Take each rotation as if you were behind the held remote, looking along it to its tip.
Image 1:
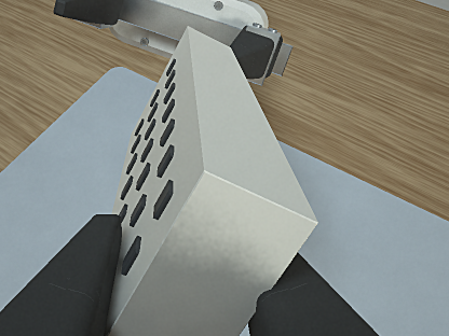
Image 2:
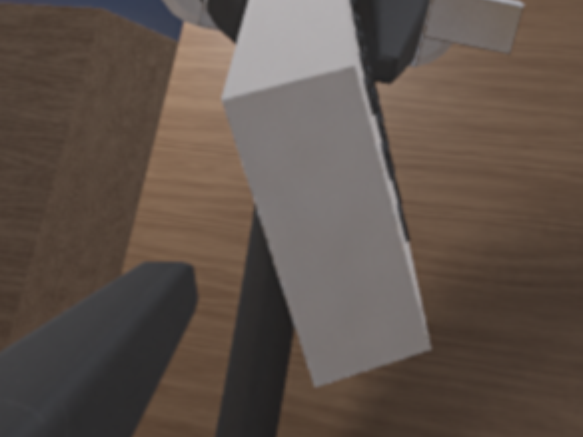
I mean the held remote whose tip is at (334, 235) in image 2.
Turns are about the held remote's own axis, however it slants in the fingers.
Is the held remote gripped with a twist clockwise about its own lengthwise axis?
Yes

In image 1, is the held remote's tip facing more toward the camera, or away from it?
Away
